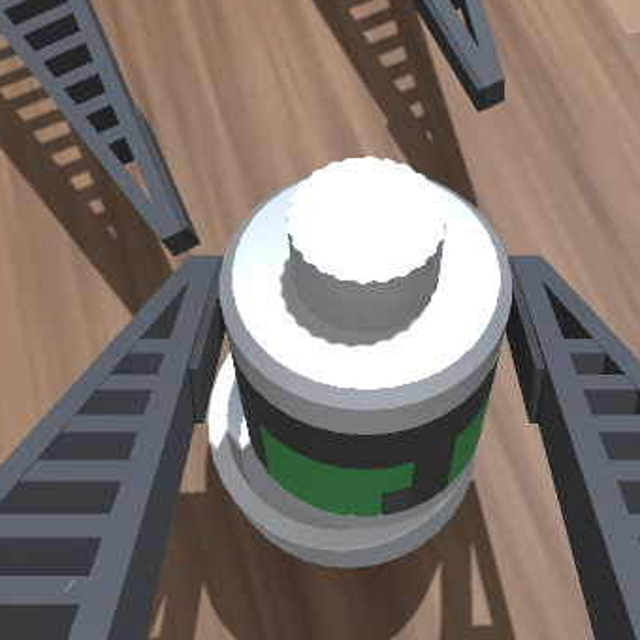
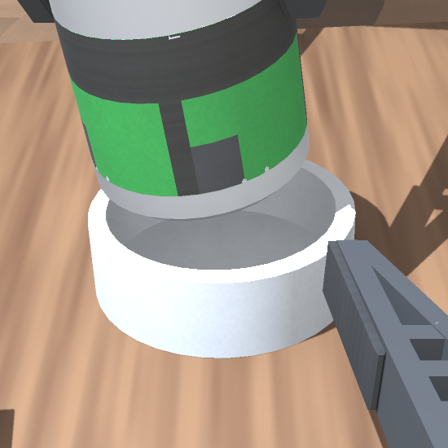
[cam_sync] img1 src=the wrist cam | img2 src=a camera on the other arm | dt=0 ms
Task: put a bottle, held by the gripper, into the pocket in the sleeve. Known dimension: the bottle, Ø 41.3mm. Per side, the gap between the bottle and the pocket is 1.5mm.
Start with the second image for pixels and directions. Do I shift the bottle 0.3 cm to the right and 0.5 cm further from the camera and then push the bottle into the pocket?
No. That move goes the wrong way. Swing the bottle's rear end 7° to the right and 6° further from the camera, pivoting on its leading end. Shift the bottle 0.3 cm to the right and 0.5 cm nearer to the camera. Then push it straight in.
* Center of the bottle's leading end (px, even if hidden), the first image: (363, 419)
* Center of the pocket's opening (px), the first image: (342, 410)
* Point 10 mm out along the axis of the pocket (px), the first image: (337, 392)
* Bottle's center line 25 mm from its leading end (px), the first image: (364, 349)
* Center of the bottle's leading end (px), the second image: (202, 162)
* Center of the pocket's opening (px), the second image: (219, 205)
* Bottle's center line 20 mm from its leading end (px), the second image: (185, 71)
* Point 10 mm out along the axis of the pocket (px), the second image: (217, 160)
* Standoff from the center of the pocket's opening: 0.7 cm
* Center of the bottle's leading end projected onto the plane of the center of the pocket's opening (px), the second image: (204, 192)
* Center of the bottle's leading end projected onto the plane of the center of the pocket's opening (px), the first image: (366, 431)
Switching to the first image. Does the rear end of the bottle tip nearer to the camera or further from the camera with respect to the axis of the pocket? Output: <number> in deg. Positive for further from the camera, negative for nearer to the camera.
+6
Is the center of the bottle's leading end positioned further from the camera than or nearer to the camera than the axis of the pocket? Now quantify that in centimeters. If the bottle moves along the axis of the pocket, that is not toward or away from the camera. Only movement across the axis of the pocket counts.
Nearer, 0.5 cm
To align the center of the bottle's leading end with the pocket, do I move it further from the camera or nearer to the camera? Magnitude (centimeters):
Further, 0.5 cm
